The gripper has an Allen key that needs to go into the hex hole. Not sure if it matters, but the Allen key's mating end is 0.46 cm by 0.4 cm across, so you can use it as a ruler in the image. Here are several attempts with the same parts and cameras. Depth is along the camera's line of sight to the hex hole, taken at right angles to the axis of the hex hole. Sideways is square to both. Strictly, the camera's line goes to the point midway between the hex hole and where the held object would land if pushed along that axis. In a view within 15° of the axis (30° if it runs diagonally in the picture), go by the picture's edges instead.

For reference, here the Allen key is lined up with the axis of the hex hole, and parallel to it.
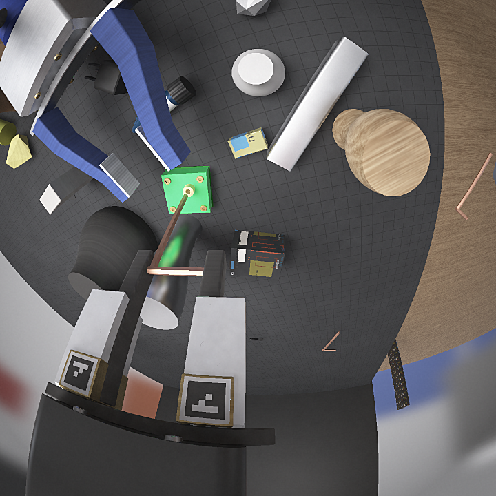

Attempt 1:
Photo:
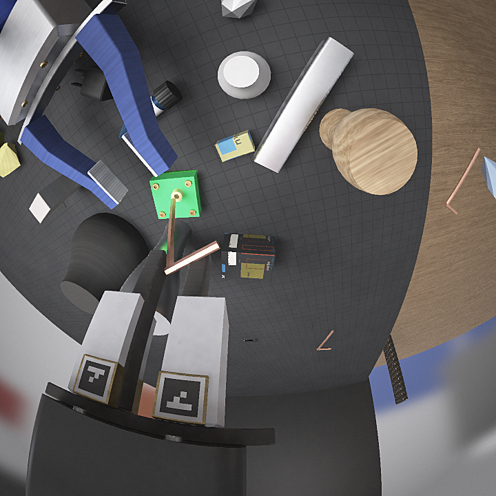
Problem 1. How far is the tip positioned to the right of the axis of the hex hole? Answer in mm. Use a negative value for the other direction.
-1
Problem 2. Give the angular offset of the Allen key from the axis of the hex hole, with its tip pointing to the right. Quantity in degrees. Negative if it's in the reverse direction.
-9
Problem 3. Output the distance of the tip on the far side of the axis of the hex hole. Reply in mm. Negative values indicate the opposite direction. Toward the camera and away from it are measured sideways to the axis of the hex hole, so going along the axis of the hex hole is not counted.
1
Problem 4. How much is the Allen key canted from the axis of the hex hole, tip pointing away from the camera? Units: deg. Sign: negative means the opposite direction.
8
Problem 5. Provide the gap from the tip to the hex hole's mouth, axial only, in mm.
6 mm
